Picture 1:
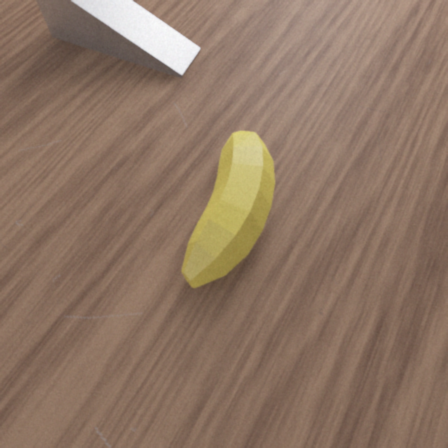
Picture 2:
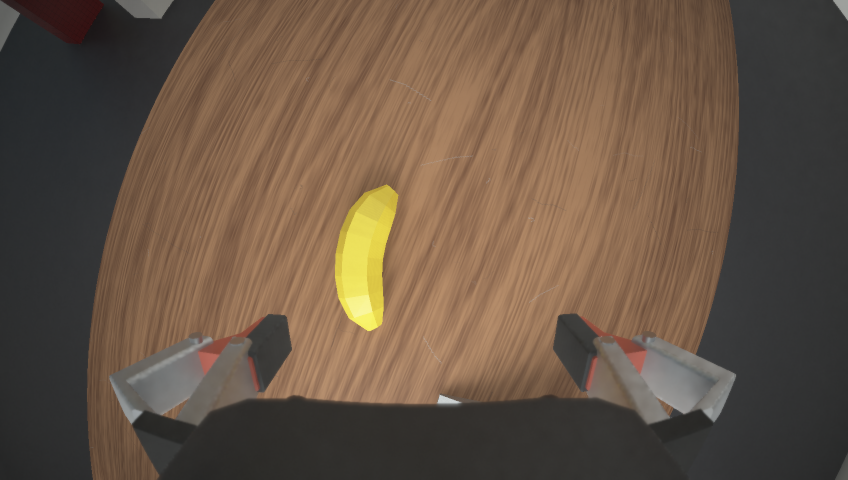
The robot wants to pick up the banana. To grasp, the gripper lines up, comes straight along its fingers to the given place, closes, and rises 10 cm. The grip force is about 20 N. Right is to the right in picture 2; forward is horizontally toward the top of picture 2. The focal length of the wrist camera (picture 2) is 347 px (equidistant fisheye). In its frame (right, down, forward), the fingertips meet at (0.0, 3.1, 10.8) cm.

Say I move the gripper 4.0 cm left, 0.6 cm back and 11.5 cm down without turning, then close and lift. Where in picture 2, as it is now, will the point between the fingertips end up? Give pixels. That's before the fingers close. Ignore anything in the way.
(360, 305)

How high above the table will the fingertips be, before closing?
0.4 cm

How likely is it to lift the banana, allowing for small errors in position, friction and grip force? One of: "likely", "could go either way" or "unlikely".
likely

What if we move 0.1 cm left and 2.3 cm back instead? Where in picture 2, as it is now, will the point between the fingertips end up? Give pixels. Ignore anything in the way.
(418, 403)

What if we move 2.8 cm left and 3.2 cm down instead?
(355, 318)
